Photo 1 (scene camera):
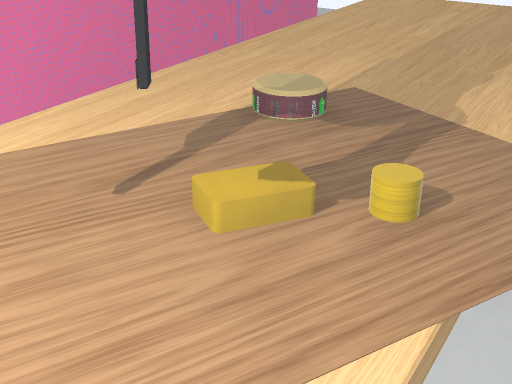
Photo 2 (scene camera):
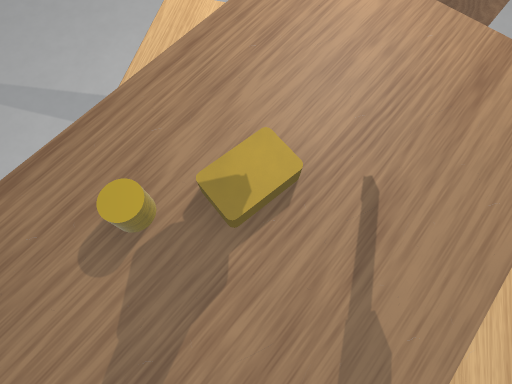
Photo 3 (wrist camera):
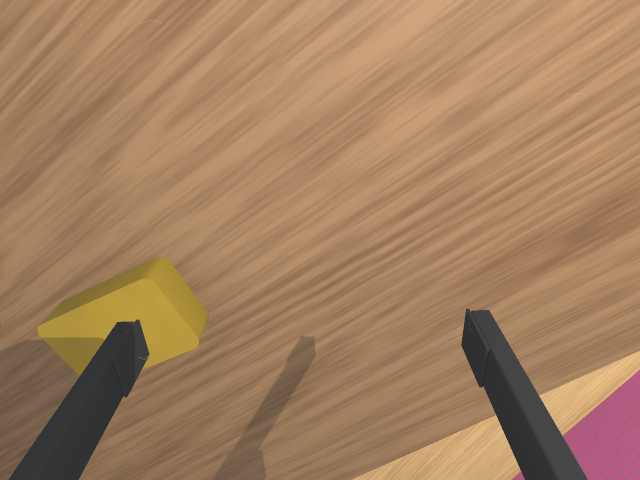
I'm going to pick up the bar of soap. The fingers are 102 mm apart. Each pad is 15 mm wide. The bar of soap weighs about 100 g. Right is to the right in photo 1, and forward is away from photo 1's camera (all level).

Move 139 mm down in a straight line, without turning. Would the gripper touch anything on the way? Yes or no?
Yes
